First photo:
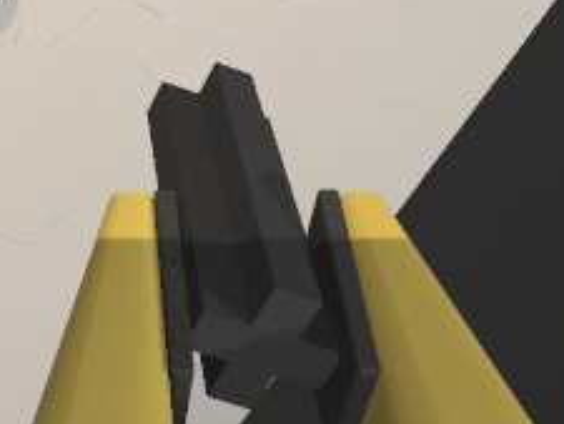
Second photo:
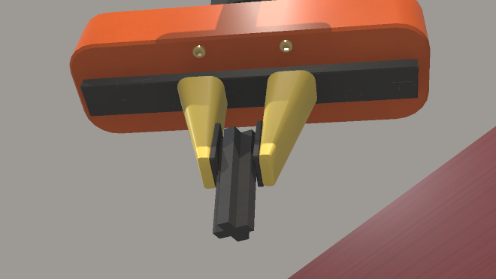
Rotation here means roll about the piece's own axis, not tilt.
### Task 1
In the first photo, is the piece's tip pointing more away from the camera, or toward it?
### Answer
away
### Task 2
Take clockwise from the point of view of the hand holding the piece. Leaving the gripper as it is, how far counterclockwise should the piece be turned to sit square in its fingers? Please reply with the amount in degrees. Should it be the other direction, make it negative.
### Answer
21.5
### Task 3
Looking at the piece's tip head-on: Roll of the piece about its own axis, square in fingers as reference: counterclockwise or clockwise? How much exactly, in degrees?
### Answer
counterclockwise, 21.5 deg
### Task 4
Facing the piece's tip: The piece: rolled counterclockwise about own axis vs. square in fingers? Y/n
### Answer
yes
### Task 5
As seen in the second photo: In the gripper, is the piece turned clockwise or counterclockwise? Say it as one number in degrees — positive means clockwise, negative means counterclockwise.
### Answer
-21.5
